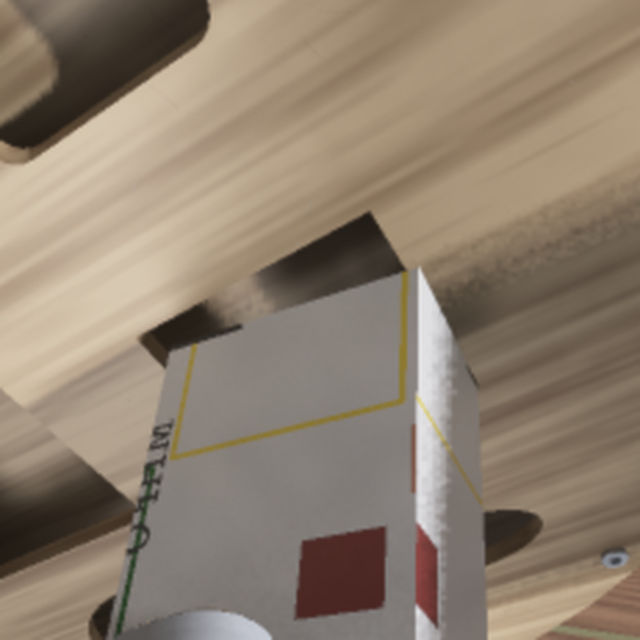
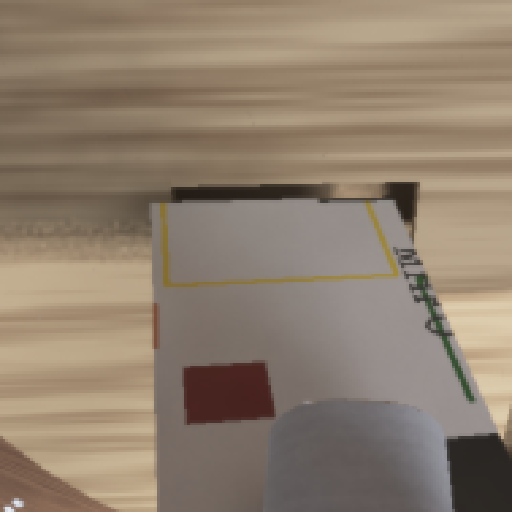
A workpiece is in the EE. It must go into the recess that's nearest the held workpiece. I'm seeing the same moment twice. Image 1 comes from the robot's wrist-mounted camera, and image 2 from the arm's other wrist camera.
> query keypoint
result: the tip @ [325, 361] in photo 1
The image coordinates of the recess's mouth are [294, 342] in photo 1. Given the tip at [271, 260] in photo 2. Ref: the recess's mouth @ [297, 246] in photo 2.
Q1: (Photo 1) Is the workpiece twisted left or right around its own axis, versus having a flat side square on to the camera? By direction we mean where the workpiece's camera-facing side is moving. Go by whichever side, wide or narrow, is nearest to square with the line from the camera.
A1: Left
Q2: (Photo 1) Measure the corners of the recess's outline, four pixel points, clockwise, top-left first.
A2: [134, 337], [370, 210], [453, 347], [236, 444]
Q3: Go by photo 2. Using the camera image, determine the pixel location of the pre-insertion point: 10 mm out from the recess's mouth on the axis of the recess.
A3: [298, 285]
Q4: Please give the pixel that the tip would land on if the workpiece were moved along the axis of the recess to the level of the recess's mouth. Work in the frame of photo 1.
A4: [325, 338]
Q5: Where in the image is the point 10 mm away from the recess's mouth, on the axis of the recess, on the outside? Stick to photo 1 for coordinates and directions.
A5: [293, 384]
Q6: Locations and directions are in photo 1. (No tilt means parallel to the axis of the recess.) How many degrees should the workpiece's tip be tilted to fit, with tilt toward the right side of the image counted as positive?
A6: -4°
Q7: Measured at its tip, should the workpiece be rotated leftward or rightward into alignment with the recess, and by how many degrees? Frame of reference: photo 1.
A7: Leftward, 4°
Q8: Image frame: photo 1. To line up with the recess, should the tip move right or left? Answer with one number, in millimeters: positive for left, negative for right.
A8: 5
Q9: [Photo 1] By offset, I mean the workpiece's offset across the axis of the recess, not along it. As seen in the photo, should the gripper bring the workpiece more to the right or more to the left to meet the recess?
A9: It should bring it more to the left.
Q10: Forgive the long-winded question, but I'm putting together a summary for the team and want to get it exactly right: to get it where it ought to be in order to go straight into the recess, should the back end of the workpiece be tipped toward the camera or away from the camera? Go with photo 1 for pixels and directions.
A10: Toward
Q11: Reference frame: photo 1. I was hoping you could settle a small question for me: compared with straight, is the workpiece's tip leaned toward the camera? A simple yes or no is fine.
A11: Yes
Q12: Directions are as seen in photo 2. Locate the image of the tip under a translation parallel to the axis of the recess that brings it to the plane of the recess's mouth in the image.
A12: [271, 239]
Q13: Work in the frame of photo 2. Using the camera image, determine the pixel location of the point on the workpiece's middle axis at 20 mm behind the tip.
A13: [287, 335]
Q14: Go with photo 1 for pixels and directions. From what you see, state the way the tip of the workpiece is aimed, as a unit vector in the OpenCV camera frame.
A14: [0.09, -0.84, 0.54]
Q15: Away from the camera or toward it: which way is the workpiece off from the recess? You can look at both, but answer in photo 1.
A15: toward
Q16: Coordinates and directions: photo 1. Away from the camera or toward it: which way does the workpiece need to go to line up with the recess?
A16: away
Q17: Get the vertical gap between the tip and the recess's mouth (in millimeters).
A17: 6
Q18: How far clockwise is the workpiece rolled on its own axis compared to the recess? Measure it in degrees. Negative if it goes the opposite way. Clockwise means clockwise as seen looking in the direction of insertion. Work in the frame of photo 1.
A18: 5
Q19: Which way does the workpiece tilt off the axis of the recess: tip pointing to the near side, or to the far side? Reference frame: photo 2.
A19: Far side
